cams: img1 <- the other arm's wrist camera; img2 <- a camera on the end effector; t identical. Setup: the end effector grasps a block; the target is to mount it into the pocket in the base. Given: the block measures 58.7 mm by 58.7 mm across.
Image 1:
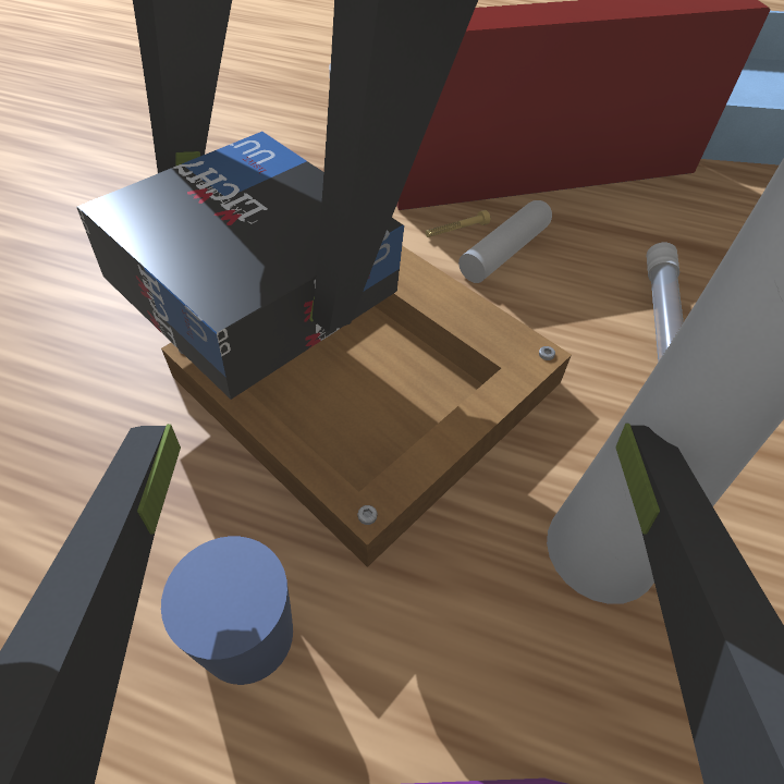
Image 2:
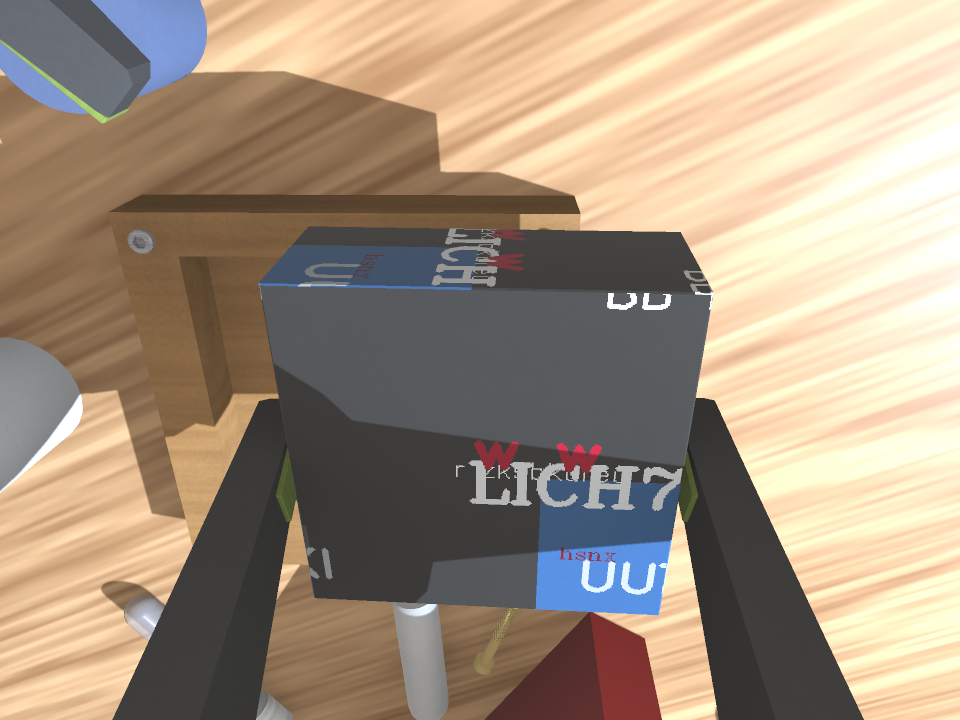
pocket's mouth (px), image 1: [362, 367]
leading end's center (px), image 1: [252, 284]
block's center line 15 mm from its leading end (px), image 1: [246, 242]
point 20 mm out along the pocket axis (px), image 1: [361, 319]
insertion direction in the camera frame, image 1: [-0.03, 0.61, 0.79]
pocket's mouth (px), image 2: [343, 390]
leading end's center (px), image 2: [491, 387]
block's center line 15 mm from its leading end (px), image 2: [486, 436]
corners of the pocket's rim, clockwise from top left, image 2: [178, 256], [482, 258], [483, 504], [230, 499]
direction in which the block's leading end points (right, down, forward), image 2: [0.07, -0.49, 0.87]
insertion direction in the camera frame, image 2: [0.04, -0.46, 0.89]
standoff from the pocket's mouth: 19.7 mm
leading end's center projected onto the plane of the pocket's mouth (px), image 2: [493, 339]
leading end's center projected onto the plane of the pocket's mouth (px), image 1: [262, 332]
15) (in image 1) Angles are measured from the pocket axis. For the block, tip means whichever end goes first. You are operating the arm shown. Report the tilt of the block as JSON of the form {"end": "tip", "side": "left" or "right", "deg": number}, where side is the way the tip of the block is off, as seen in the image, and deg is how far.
{"end": "tip", "side": "left", "deg": 3}
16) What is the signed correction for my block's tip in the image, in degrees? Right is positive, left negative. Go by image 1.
3°
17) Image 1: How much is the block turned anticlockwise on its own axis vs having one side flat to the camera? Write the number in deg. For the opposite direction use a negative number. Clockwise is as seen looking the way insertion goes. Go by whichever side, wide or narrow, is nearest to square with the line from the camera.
+33
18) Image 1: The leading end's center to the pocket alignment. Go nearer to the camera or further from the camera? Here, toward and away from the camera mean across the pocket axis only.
nearer
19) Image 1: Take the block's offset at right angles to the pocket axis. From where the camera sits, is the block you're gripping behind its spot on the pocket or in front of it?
Behind
